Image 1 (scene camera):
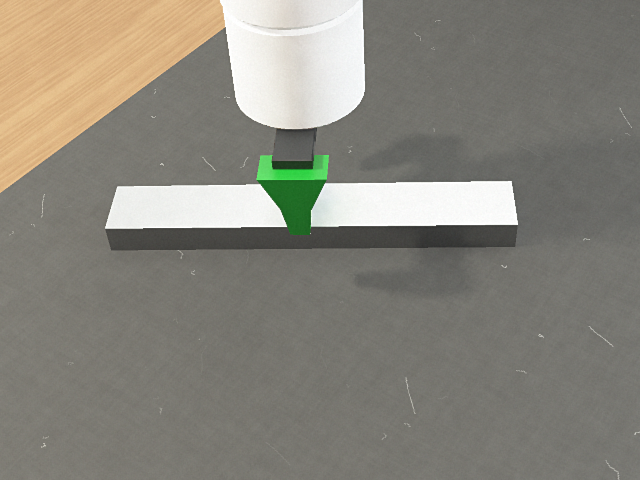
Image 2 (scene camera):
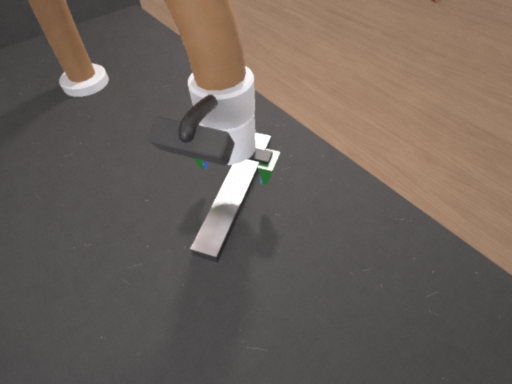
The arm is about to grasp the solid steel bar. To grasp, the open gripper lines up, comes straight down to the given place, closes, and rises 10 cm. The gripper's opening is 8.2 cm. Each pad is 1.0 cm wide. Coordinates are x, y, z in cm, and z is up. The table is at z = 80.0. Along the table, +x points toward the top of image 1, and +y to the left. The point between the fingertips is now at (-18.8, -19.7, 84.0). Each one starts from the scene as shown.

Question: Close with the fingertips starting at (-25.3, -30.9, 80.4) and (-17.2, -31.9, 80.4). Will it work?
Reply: No

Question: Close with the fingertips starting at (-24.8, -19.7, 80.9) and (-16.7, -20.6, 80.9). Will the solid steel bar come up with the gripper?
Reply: Yes

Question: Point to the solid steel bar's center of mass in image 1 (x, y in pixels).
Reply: (310, 215)

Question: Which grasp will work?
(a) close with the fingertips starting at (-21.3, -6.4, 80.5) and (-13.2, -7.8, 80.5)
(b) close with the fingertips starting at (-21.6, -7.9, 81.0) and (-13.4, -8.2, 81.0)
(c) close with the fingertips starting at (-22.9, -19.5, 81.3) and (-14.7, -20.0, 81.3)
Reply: (c)

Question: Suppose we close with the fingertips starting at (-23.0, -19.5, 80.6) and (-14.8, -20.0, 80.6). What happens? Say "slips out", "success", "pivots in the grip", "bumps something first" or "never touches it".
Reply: success

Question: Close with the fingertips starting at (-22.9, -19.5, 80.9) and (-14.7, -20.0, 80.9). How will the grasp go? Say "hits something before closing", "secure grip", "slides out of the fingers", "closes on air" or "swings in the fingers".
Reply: secure grip

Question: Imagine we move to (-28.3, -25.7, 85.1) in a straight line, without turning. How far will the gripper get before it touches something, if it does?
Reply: All the way

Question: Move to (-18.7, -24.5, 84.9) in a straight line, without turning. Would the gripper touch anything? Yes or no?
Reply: No
